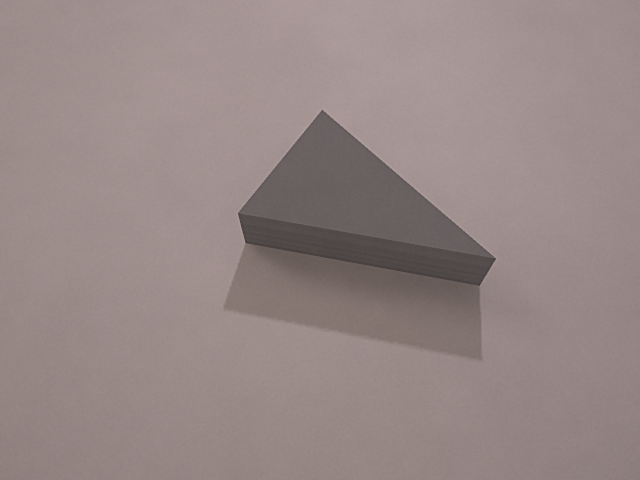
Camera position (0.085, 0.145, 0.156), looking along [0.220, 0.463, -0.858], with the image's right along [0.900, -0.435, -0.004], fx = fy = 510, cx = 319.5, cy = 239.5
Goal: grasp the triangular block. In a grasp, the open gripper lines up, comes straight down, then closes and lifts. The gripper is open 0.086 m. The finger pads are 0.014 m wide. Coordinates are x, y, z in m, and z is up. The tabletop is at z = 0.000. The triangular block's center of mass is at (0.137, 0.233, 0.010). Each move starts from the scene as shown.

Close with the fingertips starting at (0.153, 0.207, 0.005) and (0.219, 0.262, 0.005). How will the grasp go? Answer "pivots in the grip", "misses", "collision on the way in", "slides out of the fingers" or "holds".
collision on the way in

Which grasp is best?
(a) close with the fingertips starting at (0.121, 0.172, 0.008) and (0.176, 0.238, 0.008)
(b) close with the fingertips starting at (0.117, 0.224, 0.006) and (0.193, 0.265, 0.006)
(a)

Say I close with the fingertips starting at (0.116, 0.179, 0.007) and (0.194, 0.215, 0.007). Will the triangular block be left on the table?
No

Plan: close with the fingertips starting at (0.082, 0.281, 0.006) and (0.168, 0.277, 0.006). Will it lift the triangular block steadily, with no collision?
No.

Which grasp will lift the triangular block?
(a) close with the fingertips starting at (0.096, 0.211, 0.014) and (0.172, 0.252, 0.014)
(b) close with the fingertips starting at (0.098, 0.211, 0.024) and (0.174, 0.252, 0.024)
(a)
